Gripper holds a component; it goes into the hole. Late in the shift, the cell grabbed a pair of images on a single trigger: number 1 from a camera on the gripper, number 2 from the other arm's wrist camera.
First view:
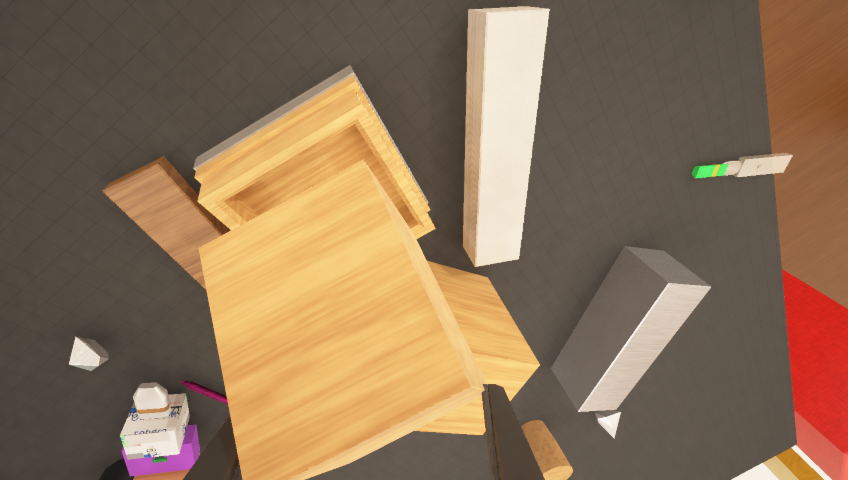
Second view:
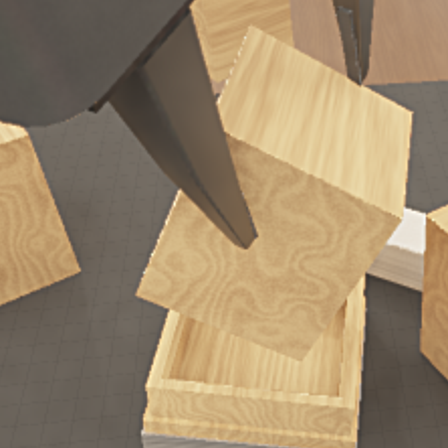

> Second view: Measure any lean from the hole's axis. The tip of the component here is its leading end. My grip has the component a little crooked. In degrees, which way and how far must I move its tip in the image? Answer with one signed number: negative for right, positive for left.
-20.6°
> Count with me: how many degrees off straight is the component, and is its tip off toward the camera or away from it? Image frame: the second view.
3.5 degrees, away from the camera.
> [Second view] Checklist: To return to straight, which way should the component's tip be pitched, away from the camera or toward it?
The tip should be pitched 3.5° toward the camera.
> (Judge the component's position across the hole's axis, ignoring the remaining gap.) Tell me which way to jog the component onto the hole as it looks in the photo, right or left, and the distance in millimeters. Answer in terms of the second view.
Right, 10 millimeters
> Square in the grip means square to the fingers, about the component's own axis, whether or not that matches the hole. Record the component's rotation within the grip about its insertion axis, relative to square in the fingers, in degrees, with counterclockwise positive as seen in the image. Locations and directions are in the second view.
+13.7°
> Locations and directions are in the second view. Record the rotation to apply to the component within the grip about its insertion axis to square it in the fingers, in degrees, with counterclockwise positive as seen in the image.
-13.7°
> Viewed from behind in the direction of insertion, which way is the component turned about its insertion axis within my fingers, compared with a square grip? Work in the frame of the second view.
Anticlockwise
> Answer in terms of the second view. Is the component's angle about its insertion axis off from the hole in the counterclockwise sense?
No.
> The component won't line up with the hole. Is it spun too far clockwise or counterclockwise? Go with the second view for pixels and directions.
It's spun 2.3° too far clockwise.
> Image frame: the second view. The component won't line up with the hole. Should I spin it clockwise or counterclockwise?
Spin it 2.3° counterclockwise.
